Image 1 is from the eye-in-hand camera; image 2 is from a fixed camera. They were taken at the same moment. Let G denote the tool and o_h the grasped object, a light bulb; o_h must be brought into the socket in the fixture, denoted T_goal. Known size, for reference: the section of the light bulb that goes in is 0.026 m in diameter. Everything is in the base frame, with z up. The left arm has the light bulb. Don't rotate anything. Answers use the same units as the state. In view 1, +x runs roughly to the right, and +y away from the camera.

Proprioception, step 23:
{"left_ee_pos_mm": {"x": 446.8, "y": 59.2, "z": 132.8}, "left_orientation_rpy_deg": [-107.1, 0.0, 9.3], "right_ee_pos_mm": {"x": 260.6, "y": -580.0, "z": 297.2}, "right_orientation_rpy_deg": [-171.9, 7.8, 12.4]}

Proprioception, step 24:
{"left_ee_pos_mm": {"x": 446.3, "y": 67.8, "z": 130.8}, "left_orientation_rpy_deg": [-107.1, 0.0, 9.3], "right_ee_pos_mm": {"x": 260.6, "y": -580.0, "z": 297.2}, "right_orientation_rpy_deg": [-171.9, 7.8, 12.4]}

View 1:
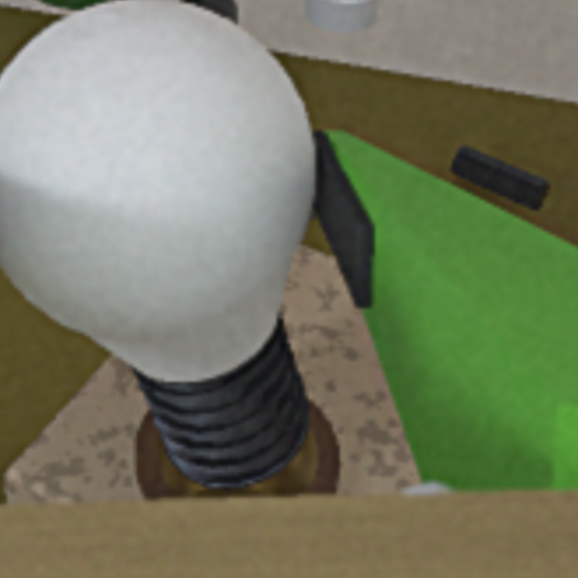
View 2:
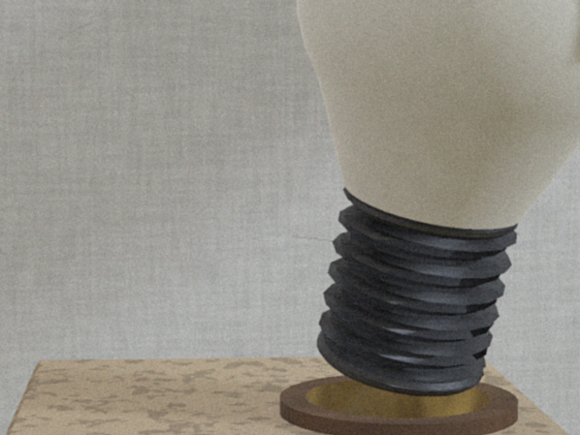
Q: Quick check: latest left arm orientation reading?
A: [-107.1, 0.0, 9.3]
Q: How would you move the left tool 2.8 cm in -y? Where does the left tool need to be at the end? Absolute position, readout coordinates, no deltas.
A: {"x": 446.3, "y": 39.8, "z": 130.8}
